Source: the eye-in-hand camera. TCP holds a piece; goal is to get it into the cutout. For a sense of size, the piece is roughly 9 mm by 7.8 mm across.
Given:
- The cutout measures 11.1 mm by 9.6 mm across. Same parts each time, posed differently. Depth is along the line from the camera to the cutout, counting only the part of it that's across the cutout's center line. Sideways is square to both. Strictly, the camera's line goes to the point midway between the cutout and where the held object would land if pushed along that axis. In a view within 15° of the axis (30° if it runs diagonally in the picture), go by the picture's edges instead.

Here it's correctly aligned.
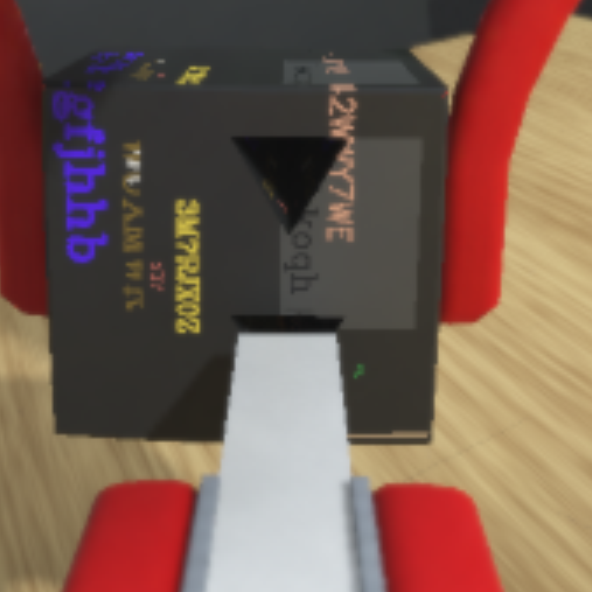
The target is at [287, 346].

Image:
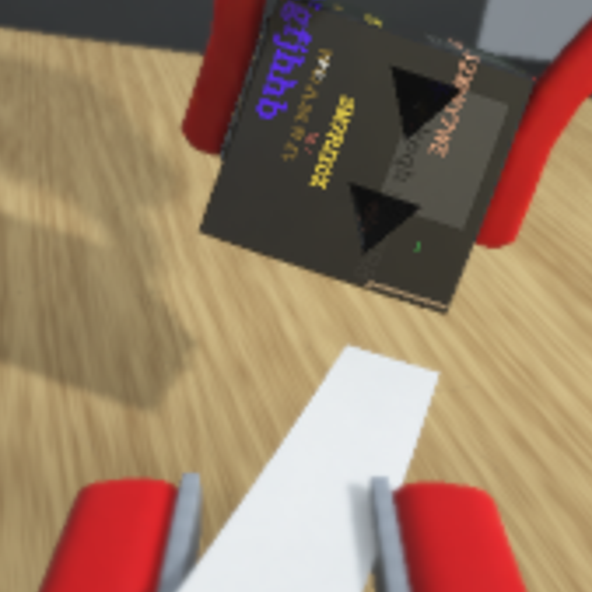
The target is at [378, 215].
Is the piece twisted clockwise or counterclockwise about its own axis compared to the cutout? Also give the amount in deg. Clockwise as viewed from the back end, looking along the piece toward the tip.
4° counterclockwise

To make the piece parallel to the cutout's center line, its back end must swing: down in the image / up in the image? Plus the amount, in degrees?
3° down

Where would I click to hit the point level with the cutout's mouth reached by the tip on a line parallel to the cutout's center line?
[375, 236]

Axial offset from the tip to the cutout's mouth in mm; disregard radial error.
Unclear from nearly end-on: probably 48 to 63 mm. A side view would settle it.

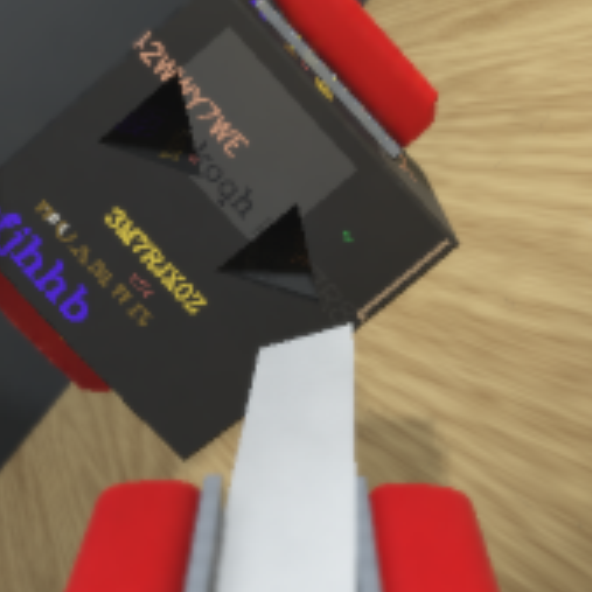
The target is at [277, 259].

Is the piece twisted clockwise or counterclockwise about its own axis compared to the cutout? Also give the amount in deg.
24° clockwise

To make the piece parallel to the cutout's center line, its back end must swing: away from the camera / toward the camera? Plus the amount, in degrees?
0°

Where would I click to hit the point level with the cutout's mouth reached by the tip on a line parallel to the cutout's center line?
[314, 324]

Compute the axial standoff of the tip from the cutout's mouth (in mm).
9.1

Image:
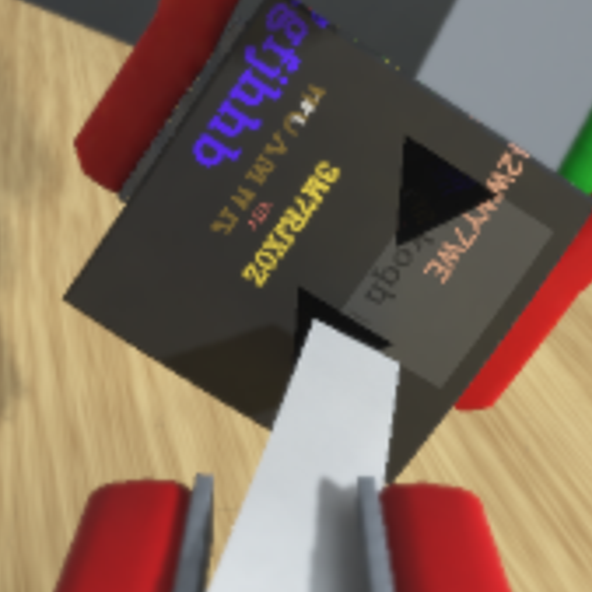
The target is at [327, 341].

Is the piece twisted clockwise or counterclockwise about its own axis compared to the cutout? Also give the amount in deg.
6° counterclockwise

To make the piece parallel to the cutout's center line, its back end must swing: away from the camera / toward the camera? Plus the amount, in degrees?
1° toward

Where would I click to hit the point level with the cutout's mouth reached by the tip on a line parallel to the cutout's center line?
[342, 350]

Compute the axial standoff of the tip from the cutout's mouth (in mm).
3.0

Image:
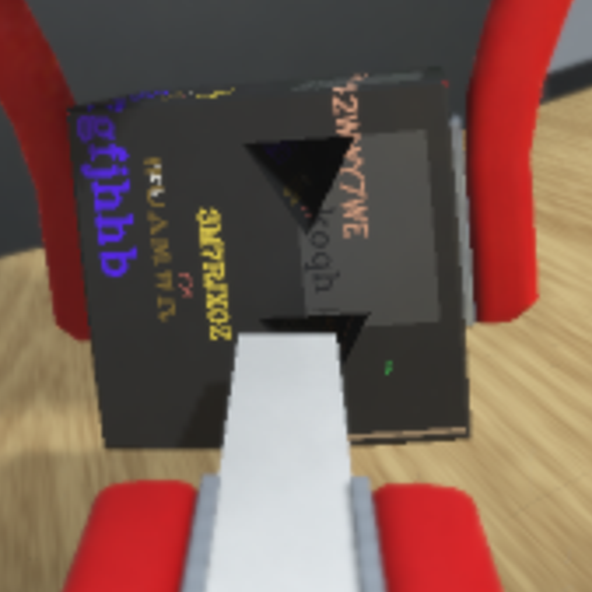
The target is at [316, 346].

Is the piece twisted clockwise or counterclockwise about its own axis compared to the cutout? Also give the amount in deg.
6° clockwise

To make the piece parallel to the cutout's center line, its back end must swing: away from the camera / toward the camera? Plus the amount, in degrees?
2° toward

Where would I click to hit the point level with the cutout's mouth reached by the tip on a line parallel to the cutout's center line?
[294, 341]

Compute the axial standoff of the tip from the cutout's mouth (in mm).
5.4

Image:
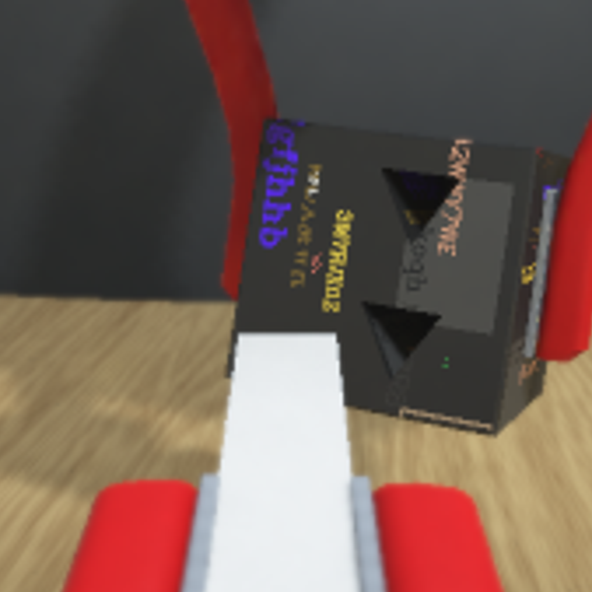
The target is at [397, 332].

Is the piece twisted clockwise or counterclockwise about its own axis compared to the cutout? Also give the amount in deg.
5° counterclockwise

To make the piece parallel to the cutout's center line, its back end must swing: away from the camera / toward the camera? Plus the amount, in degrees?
18° away

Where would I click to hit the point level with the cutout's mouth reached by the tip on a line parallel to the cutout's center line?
[408, 321]

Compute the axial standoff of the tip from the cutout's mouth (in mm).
37.5

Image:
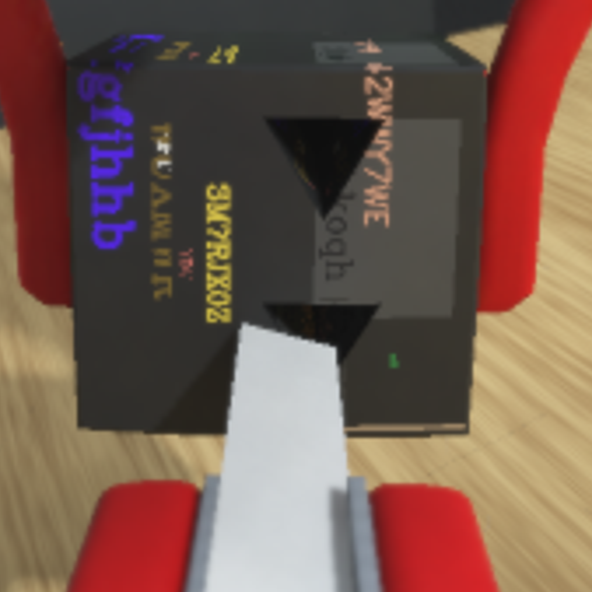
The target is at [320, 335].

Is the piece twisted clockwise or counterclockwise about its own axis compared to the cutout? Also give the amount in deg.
15° clockwise

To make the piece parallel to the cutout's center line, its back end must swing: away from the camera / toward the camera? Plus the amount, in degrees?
0°

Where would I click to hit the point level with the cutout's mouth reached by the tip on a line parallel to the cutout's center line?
[280, 357]

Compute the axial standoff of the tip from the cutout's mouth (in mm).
0.2

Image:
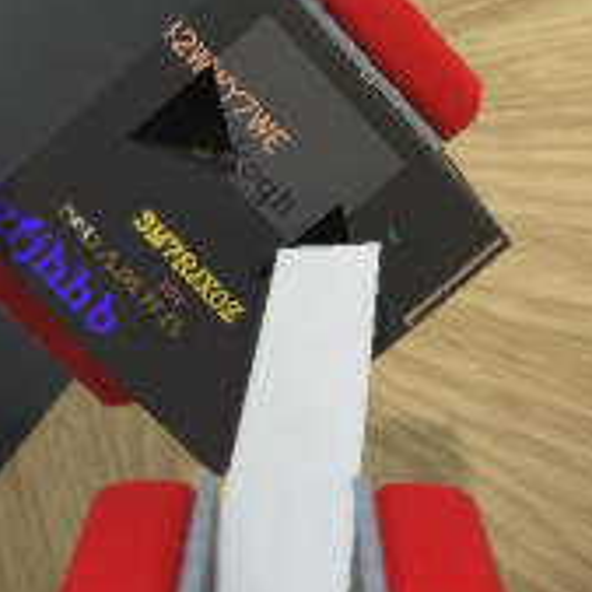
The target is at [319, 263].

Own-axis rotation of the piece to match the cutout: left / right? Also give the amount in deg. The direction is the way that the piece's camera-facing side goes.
35° left

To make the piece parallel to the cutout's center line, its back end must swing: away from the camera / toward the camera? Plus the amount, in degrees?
19° toward

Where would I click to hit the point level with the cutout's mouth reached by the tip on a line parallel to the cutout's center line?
[331, 253]

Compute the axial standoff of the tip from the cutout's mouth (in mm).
4.1
